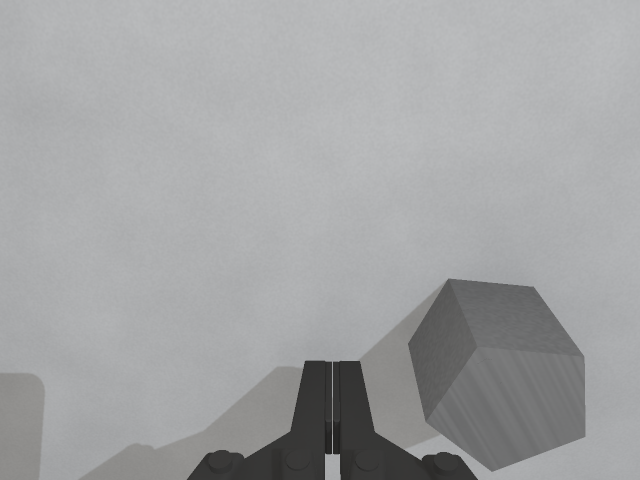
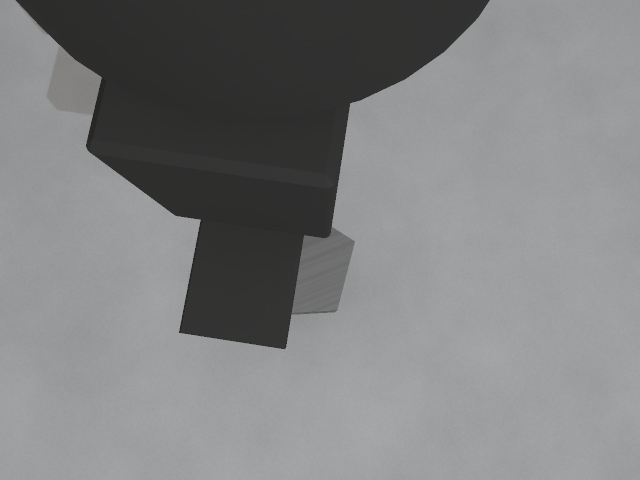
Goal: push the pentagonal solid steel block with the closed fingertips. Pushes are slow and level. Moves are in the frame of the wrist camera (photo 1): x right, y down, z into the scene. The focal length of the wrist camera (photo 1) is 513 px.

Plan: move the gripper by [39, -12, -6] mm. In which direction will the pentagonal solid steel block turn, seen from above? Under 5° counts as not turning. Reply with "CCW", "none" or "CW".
CW
